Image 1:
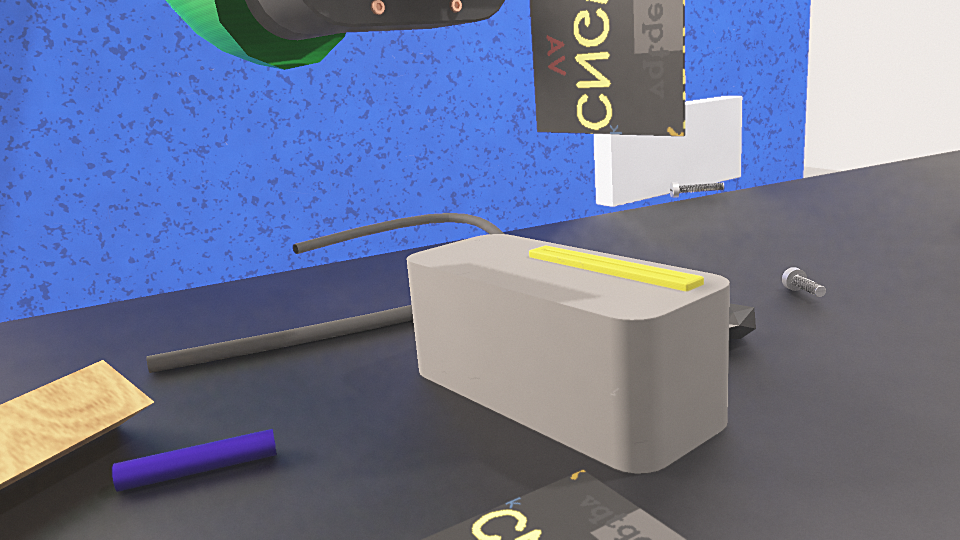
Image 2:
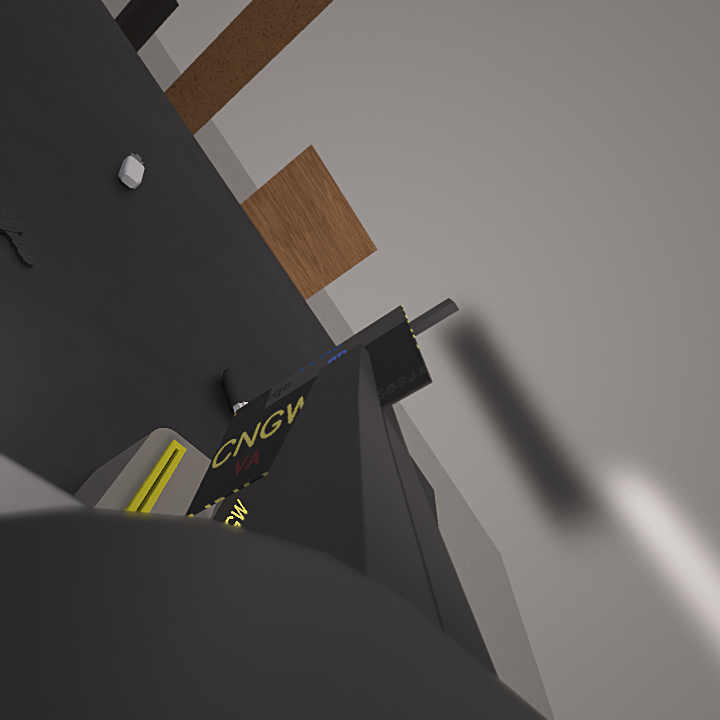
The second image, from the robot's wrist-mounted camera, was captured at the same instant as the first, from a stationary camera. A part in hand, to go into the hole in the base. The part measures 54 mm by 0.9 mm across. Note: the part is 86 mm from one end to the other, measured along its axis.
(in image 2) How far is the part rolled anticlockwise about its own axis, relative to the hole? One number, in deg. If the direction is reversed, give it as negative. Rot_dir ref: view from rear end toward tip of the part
0
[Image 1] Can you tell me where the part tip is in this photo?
(603, 134)
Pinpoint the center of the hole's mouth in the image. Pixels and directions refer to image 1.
(608, 261)
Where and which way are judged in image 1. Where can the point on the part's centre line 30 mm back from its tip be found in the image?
(600, 23)
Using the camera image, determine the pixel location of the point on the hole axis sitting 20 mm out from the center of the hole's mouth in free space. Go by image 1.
(605, 196)
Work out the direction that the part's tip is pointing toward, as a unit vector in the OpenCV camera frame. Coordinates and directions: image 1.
[0.08, 0.96, 0.27]
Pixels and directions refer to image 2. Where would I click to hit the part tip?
(215, 455)
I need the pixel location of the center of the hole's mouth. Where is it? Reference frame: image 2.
(147, 496)
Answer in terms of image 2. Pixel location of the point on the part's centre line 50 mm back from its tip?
(321, 390)
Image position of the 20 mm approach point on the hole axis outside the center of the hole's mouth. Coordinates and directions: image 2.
(182, 475)
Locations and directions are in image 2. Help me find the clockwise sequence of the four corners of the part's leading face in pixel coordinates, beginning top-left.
(234, 412), (236, 413), (187, 516), (184, 514)
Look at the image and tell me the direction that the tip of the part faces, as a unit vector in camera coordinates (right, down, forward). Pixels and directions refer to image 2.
[-0.82, 0.51, 0.25]
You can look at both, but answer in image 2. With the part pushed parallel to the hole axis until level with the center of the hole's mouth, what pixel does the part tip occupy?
(147, 496)
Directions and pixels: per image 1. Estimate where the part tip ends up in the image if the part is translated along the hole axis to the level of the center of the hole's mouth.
(608, 261)
